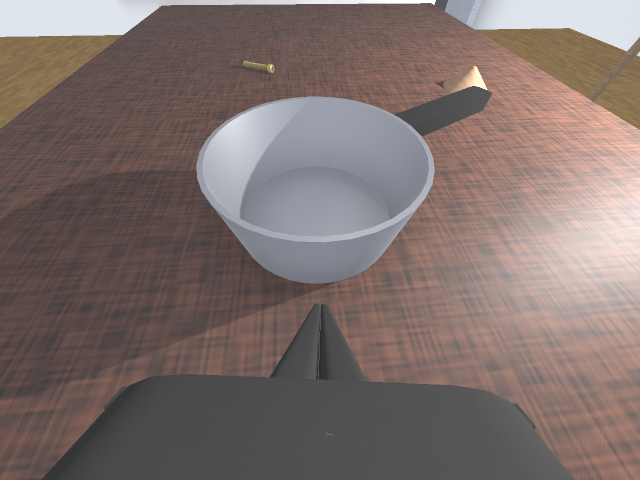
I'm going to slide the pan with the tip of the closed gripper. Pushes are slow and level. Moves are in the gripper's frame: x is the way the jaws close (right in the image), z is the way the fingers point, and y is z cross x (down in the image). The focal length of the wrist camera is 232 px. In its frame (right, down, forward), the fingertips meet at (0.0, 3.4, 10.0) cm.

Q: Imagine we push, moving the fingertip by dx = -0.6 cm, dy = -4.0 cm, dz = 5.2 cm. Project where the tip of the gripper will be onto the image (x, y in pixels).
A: (314, 206)

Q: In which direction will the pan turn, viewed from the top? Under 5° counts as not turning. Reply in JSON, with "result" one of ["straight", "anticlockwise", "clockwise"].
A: {"result": "straight"}

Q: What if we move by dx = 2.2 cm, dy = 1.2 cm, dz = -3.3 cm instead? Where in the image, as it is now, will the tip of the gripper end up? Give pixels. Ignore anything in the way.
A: (387, 421)

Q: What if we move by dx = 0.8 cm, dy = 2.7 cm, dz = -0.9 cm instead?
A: (335, 386)

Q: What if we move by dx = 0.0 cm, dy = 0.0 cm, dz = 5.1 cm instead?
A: (322, 269)

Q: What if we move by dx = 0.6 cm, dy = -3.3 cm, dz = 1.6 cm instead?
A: (336, 235)
